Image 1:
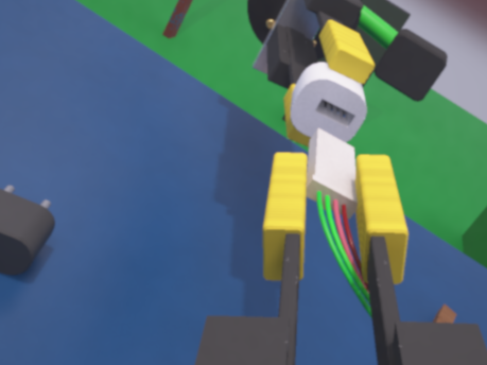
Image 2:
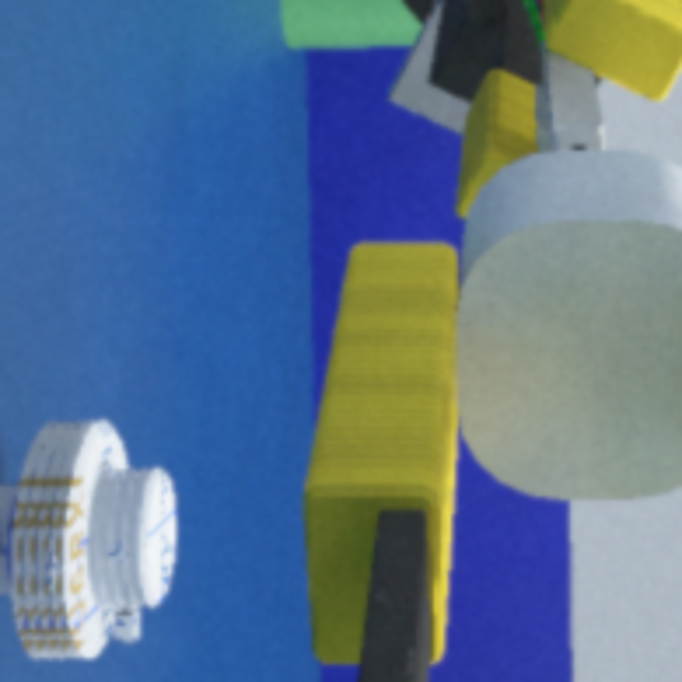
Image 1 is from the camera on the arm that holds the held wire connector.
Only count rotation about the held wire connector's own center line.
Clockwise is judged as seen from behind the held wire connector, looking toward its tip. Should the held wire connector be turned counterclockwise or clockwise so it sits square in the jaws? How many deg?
Counterclockwise, 30 degrees
